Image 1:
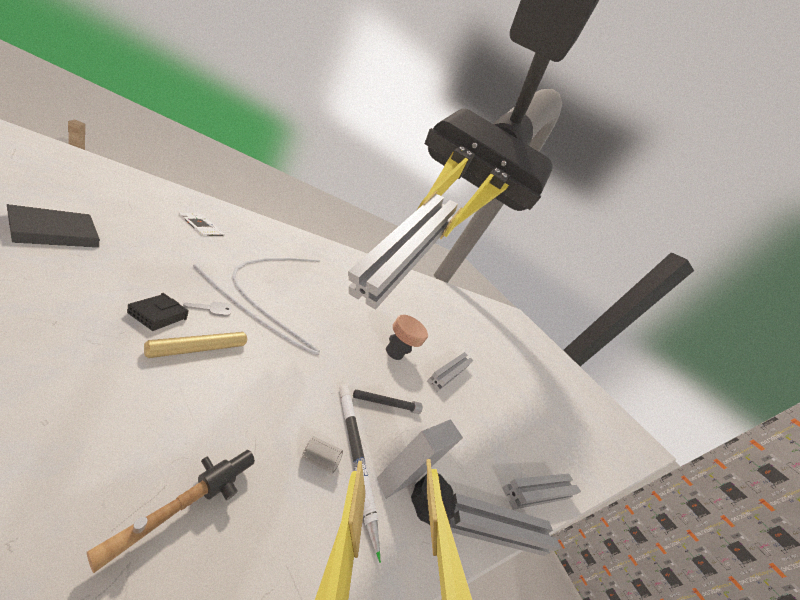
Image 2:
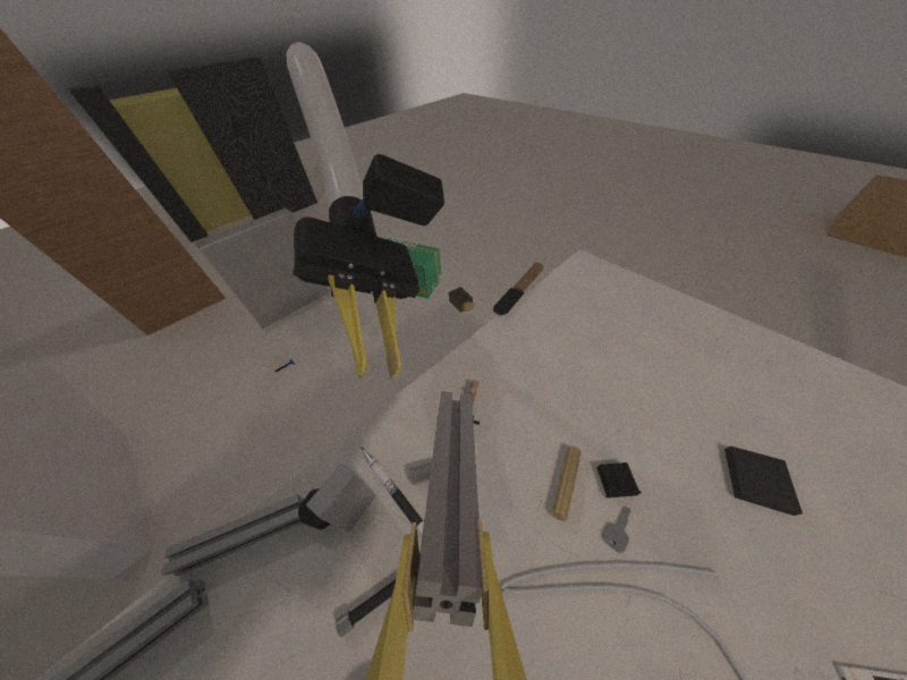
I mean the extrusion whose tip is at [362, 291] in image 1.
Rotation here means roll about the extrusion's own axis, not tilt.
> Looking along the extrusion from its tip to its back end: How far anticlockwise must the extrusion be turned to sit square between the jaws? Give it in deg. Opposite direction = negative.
-11
